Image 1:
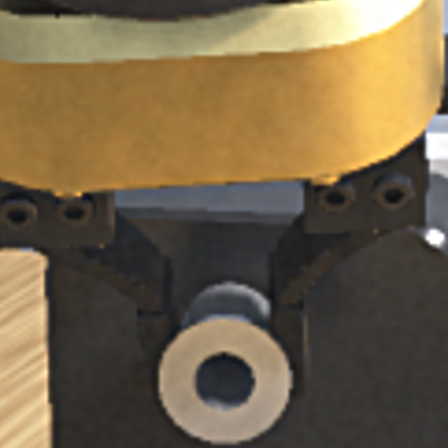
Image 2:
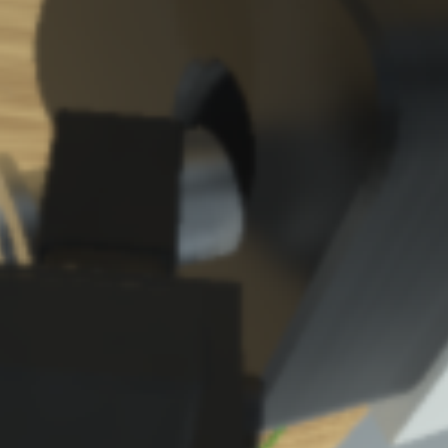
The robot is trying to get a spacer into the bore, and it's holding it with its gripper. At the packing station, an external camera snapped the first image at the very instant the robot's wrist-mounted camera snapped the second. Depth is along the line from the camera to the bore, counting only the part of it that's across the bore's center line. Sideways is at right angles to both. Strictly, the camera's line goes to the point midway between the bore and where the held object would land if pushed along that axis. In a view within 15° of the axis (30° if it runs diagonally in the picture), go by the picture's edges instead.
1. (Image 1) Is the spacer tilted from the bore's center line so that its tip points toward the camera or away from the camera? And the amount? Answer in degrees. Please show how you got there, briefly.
Tip at (229, 327)
20 mm back along its center line: (225, 371)
If it were straight, that would be at (205, 372)
The difference has a component of 9.4 px toward the camera
At about 6.2 px/mm, that's 9.4 / 6.2 = 1.5 mm
Its back end leans asin(1.5 / 20) = 4° that way, so its tip points away from the camera
Final answer: 4° away
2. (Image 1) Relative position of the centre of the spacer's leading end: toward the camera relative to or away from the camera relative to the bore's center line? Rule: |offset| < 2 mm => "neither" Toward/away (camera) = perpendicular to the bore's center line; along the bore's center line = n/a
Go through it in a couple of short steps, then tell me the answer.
Image 1: tip at (229, 327), bore at (235, 367)
Image 2: tip at (212, 191), bore at (211, 140)
Let g be the gap along the axis, d the offset away from image 1's camera, and s the offset to the right in image 1
s ≈ -3.7 mm
In image 1 it looks -5.0 mm out along the axis: 0.39 g + 0.92 d + 0.01 s = -5.0
In image 2 it looks 0.6 mm out along the axis: 0.88 g + 0.13 d + 0.46 s = 0.6
Solving: g = 3.6 mm, d = -6.9 mm
Final answer: toward
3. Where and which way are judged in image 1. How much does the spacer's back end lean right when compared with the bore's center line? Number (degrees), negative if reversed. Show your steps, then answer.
Tip at (229, 327)
20 mm back along its center line: (225, 371)
If it were straight, that would be at (205, 372)
The difference has a component of 17.2 px right
At about 6.72 px/mm, that's 17.2 / 6.72 = 2.6 mm
Its back end leans asin(2.6 / 20) = 7° that way, so its tip points left
Final answer: 7
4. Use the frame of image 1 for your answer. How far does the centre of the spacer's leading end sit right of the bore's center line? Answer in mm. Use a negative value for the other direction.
-3.7
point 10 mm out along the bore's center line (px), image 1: (224, 389)
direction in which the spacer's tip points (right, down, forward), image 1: [0.01, -0.28, 0.96]
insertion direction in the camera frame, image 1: [0.16, -0.29, 0.94]
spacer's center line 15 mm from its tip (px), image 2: (87, 223)
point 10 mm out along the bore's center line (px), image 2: (134, 149)
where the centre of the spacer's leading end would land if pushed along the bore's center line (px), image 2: (239, 187)
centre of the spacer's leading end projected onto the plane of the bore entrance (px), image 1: (233, 319)
